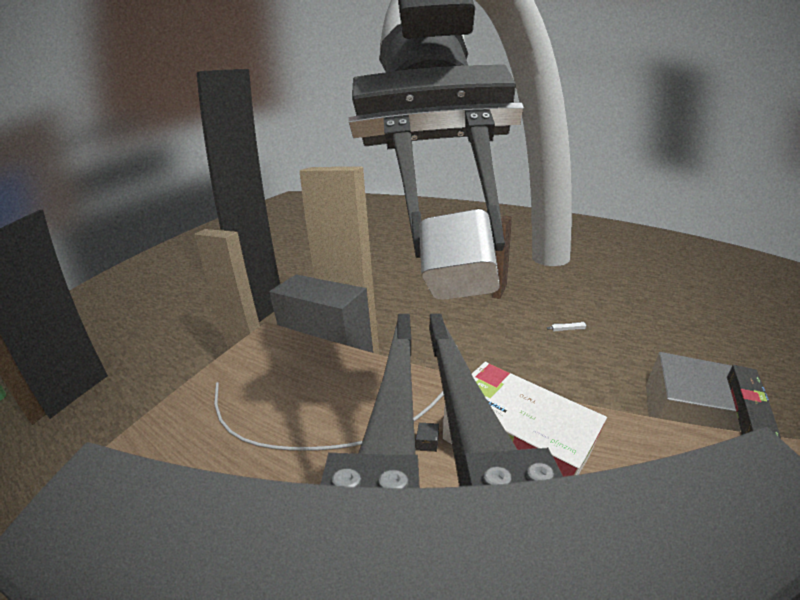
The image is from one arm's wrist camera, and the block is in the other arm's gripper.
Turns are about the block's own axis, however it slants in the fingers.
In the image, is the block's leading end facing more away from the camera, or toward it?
toward
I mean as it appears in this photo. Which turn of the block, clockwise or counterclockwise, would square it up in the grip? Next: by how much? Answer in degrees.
12 deg clockwise
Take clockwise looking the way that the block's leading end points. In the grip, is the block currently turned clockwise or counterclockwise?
clockwise
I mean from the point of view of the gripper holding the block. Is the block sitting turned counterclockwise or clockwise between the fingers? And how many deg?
12 deg clockwise
